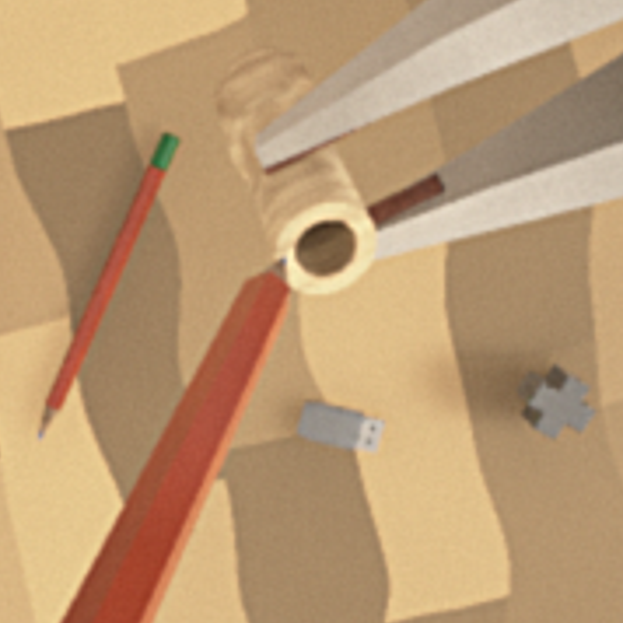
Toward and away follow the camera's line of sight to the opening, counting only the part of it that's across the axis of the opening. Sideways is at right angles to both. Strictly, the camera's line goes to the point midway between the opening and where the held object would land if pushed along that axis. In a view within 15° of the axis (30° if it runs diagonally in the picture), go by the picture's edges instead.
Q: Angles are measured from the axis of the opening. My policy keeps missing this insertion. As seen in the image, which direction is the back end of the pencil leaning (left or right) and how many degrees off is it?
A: Left, 13.8 degrees
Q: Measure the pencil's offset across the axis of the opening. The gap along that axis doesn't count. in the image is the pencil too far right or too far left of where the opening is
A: too far left
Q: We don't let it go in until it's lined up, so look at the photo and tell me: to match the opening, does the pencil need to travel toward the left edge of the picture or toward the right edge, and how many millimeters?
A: Toward the right edge, 6.7 mm
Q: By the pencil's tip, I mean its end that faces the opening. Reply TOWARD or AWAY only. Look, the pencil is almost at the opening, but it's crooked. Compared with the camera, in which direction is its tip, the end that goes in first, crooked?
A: AWAY
